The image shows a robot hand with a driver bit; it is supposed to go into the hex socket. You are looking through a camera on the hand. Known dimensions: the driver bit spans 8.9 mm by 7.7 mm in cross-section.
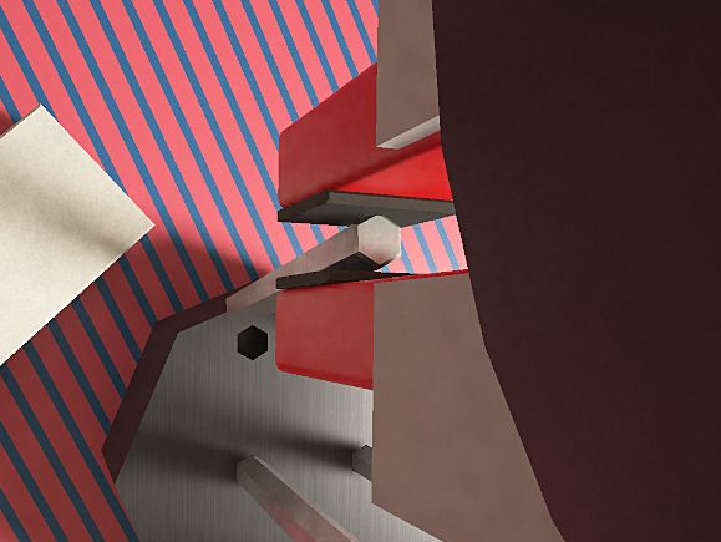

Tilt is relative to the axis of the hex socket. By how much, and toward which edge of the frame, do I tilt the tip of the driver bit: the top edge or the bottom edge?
9° toward the top edge
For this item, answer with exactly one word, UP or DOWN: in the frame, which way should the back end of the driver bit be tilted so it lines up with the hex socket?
DOWN
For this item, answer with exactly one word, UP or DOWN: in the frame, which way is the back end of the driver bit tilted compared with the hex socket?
UP
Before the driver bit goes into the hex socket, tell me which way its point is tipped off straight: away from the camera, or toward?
Away
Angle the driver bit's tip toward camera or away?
toward
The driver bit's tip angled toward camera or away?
away
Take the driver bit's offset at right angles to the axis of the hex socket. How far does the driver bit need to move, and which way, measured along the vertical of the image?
8 mm toward the bottom
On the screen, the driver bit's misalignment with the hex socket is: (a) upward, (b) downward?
(a) upward
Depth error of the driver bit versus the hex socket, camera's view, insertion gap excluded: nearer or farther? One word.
nearer
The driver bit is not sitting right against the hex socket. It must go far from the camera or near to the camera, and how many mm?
Far from the camera, by 7 mm.
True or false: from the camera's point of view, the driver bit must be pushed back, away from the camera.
True
